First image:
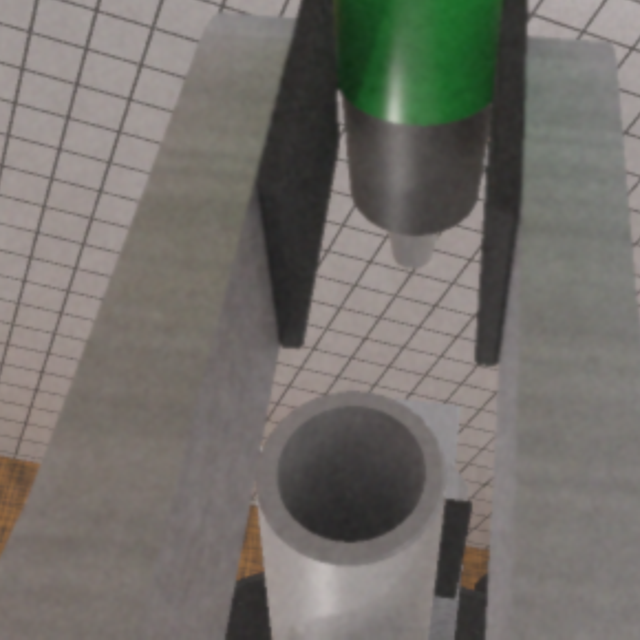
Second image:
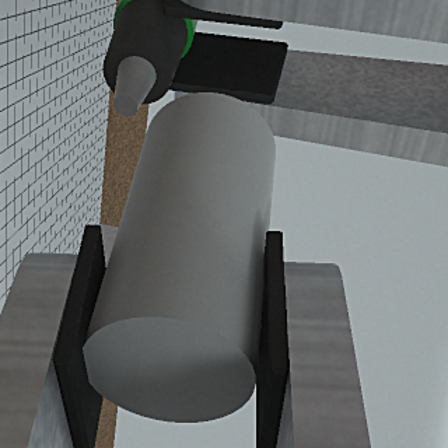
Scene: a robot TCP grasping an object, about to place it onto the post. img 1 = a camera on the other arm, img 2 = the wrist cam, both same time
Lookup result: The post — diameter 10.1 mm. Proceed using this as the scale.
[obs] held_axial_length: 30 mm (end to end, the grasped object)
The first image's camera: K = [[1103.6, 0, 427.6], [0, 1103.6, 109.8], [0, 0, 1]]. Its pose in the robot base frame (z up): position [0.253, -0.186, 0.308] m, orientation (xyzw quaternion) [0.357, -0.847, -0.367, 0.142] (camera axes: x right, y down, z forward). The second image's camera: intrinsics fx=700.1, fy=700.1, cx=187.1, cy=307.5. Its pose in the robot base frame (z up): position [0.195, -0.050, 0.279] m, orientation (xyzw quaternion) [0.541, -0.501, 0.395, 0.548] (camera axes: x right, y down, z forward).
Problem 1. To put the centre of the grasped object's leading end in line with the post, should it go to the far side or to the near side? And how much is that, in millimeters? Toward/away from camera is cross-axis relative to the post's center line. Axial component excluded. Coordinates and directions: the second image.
Far side, 6 mm
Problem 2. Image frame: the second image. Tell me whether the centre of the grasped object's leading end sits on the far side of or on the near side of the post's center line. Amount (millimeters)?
Near side, 6 mm
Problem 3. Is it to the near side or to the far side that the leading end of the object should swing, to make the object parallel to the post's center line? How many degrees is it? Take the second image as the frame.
Near side, 1°
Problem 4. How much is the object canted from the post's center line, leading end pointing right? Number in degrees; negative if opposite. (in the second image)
-1
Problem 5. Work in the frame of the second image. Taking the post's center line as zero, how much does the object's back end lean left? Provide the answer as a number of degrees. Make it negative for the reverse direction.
-1
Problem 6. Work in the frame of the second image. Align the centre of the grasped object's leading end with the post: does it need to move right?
No
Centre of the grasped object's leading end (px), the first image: (351, 470)
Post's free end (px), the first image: (412, 252)
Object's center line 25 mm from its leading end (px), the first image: (350, 616)
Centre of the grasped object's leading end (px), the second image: (210, 149)
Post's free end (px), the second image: (125, 106)
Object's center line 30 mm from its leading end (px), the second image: (167, 373)
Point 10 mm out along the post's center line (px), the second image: (107, 156)
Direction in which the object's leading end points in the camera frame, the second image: [0.14, -0.75, 0.65]
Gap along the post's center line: 11 mm
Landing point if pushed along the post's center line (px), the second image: (222, 91)
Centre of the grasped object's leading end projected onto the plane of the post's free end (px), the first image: (349, 386)
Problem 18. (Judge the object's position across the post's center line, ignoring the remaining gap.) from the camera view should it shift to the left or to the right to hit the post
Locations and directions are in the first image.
to the right
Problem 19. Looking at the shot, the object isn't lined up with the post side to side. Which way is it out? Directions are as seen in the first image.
Left
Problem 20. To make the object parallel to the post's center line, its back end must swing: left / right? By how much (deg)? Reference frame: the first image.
Right, 1°
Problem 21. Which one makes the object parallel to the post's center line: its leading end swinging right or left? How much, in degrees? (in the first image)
Left, 1°
